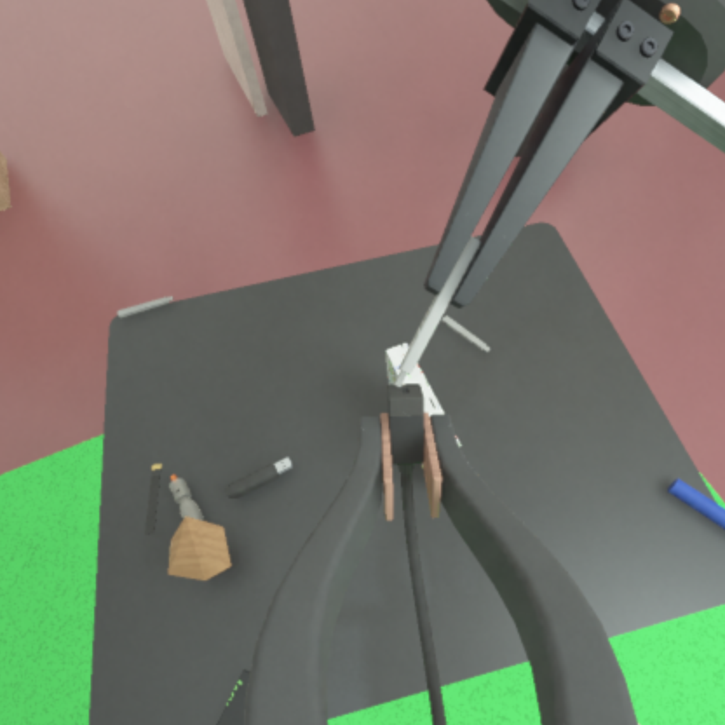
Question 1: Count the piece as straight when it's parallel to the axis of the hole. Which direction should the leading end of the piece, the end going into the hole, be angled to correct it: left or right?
right
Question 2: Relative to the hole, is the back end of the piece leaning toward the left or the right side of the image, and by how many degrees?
Toward the right side, 29 degrees
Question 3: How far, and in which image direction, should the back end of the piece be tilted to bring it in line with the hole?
29° to the left
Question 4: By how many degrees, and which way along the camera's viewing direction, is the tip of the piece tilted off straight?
21° toward the camera
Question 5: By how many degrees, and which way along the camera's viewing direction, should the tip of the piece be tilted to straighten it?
21° away from the camera
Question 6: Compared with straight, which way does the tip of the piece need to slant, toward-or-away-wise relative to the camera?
Away from the camera
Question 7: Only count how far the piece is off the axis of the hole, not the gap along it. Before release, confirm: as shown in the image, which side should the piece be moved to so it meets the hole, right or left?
Right
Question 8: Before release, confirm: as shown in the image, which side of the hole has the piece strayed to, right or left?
Left
